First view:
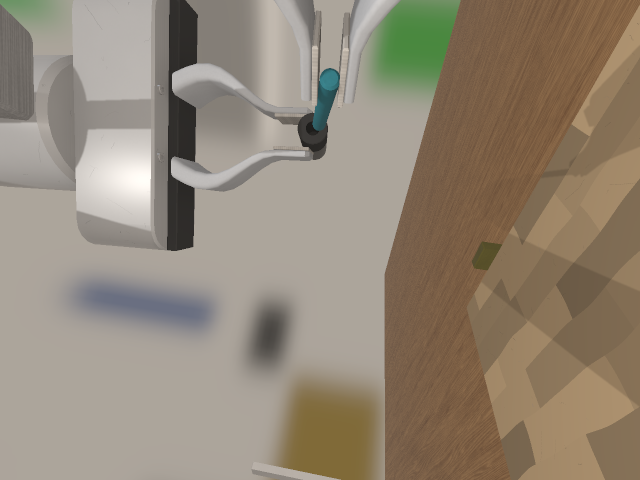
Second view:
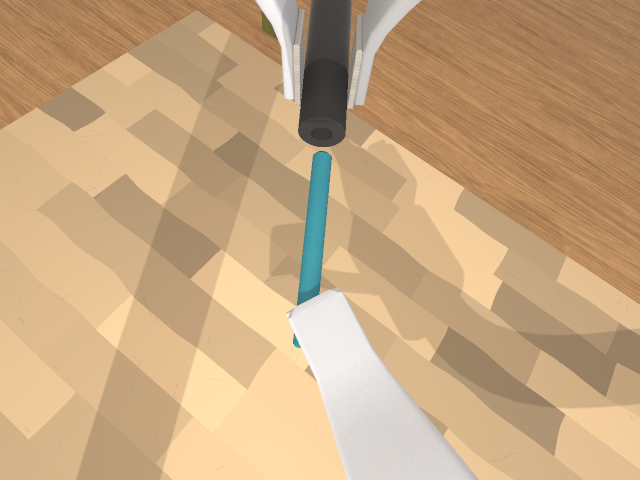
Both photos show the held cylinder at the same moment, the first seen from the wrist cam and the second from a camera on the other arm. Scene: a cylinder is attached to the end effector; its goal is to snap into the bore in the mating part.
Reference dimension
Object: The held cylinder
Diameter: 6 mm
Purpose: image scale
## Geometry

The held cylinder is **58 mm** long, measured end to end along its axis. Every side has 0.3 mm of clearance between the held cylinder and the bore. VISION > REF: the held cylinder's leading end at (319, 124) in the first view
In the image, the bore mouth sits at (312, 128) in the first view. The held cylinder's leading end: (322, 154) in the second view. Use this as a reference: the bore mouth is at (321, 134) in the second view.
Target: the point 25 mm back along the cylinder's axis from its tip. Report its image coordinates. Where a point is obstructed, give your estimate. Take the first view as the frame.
(322, 109)
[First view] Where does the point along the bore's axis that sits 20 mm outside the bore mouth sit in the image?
(311, 116)
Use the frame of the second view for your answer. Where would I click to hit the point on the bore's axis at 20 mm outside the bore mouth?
(317, 192)
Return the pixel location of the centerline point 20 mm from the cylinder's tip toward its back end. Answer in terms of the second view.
(316, 214)
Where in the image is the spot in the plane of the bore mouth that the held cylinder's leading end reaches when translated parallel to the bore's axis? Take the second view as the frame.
(323, 140)
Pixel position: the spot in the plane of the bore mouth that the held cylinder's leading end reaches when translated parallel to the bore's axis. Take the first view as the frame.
(319, 127)
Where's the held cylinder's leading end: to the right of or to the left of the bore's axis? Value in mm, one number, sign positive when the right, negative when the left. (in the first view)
+3.1
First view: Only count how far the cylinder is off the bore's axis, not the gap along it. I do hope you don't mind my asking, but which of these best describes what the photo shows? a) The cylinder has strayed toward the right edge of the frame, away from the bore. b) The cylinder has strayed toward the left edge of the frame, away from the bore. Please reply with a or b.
a
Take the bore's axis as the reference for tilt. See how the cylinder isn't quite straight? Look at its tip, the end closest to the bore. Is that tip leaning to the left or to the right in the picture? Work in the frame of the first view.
Left
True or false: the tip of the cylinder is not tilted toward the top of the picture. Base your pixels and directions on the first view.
False
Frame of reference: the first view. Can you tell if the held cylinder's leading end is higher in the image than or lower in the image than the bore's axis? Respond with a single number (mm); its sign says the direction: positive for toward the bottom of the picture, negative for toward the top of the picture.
-0.6
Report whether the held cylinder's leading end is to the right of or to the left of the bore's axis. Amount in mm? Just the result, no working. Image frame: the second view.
0.7 mm right
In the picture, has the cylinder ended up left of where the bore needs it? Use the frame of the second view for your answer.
No
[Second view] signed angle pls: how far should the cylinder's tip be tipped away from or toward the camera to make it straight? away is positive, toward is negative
+4°
